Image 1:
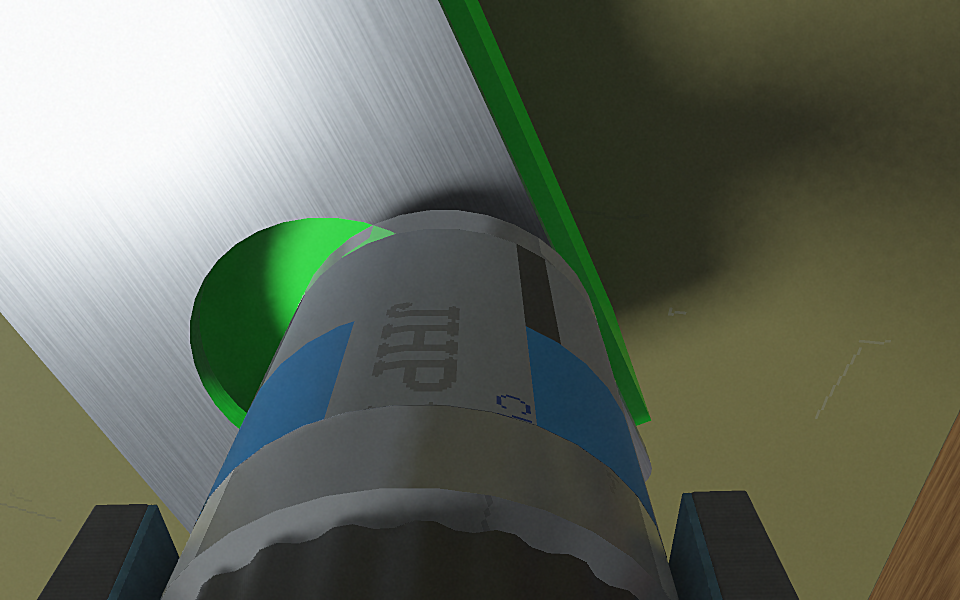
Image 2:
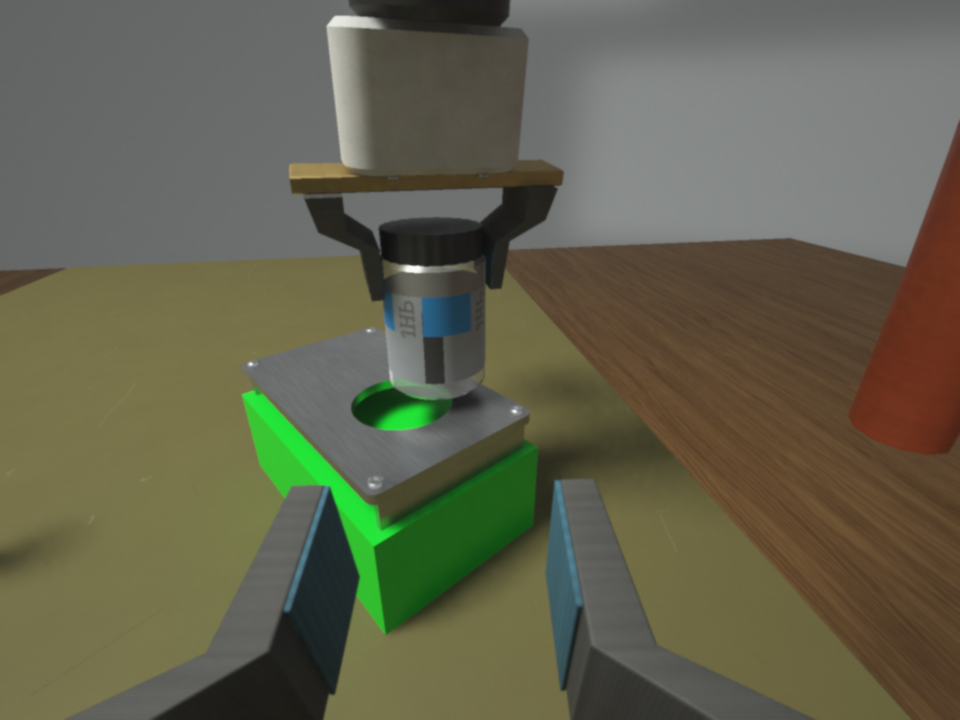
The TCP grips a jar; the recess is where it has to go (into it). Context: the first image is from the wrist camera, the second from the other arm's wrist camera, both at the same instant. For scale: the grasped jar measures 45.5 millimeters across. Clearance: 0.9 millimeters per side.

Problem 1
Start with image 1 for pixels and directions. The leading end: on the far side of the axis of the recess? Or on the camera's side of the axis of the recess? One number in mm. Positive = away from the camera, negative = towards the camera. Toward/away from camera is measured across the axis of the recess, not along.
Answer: -9.4
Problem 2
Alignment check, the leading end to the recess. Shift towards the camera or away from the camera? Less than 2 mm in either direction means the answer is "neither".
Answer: away
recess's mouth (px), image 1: (336, 353)
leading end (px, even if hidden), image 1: (447, 346)
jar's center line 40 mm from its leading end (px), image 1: (433, 540)
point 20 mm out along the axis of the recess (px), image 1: (312, 427)
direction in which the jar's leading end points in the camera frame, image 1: [0.00, -0.45, 0.89]
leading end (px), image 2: (438, 378)
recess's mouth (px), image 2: (402, 401)
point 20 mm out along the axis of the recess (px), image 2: (399, 363)
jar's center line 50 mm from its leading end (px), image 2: (433, 277)
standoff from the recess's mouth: 6.9 mm
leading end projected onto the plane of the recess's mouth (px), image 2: (438, 390)
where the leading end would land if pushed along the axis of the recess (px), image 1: (449, 324)
